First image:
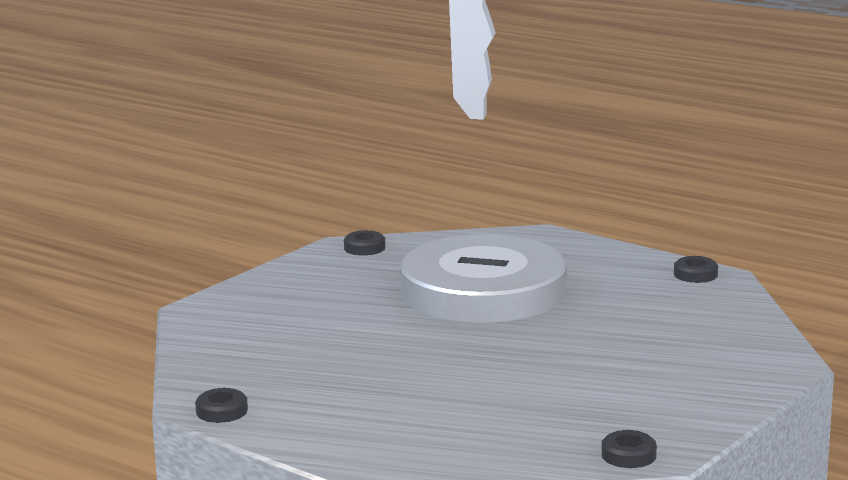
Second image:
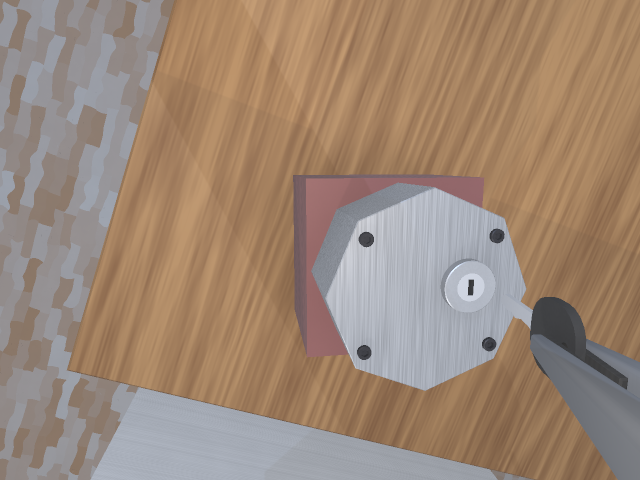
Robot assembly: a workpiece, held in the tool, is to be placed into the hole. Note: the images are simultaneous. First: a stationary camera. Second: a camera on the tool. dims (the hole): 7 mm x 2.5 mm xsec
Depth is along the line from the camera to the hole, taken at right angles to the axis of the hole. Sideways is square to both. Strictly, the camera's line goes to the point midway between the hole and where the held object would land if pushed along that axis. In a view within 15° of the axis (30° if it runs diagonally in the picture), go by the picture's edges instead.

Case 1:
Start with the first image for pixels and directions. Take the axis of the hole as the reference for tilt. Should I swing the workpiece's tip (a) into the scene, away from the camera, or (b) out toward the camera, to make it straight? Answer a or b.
b

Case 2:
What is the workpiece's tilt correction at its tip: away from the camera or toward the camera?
The tip needs 8° toward the camera.

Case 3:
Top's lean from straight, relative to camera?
8° toward the camera.

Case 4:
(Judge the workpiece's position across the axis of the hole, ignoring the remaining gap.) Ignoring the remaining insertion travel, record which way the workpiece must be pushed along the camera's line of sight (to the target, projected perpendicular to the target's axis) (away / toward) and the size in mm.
Toward, 2.4 mm

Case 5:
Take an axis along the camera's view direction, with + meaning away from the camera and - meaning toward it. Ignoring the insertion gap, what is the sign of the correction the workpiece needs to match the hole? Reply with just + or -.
-

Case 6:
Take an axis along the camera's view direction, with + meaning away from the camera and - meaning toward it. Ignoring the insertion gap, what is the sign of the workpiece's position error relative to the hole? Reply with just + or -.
+
